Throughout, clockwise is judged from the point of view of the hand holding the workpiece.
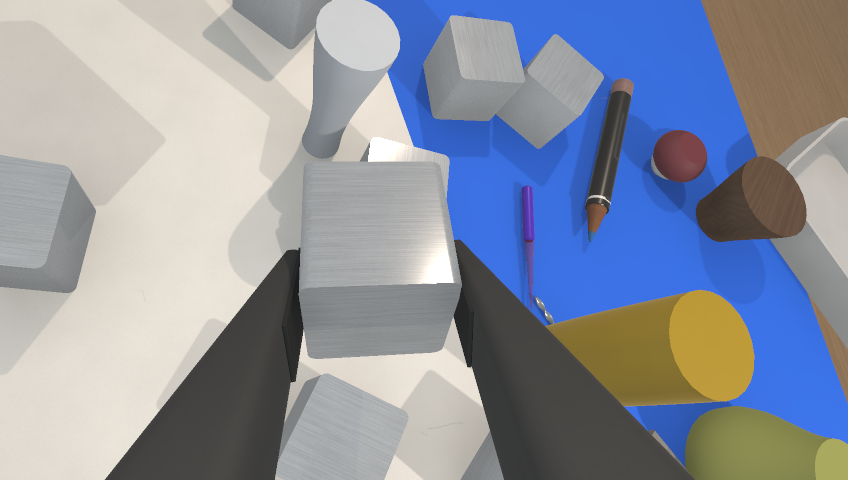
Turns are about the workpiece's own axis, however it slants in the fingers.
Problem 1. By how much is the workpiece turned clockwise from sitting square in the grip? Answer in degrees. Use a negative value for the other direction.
4
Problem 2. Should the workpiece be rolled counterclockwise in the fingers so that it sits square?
Yes
